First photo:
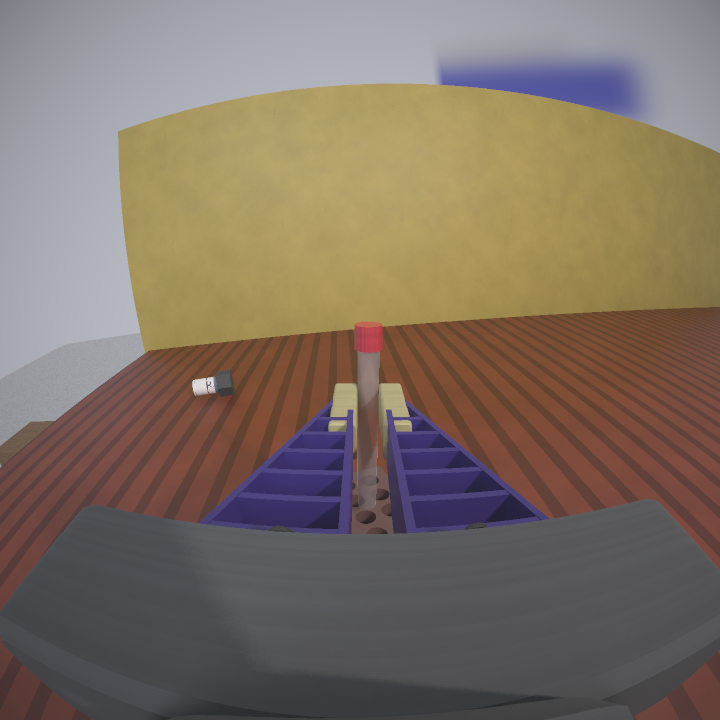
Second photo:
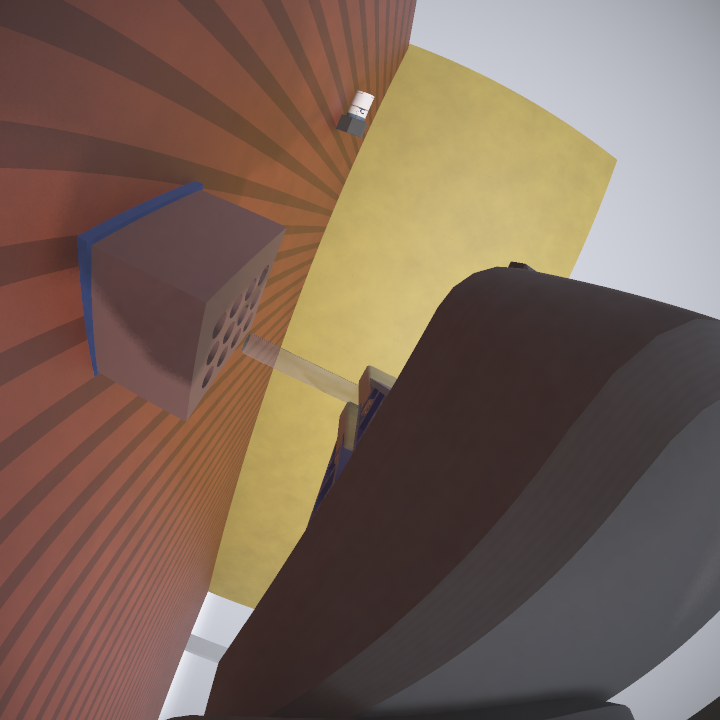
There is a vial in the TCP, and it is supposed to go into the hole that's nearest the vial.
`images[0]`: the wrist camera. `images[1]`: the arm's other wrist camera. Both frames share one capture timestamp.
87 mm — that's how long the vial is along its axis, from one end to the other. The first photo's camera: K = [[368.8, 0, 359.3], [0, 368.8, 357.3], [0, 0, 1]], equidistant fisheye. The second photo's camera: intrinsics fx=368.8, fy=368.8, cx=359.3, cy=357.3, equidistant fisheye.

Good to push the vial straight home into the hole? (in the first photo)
Yes. It's lined up and straight, so guide it straight in.

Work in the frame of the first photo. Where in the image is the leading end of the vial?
(366,504)

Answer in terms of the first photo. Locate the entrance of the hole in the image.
(365,516)

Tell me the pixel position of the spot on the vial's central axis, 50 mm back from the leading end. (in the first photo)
(367,411)

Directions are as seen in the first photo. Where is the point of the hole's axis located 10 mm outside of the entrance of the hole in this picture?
(365,501)

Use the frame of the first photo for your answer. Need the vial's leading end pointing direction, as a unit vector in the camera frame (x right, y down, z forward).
[0.00, 0.95, 0.30]

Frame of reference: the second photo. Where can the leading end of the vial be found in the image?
(246,342)

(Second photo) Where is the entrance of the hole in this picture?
(228,332)

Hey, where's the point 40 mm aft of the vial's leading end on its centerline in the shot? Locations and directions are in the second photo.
(335,385)

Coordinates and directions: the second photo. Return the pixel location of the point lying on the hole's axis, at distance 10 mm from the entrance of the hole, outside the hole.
(250,343)

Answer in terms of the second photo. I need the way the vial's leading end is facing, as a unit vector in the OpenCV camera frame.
[-0.89, -0.43, -0.14]

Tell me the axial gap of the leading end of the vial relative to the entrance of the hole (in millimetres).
8.2 mm

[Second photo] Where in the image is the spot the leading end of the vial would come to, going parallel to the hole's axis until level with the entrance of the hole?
(228,333)

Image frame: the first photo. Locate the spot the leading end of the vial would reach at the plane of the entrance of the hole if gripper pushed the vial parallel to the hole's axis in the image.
(366,516)
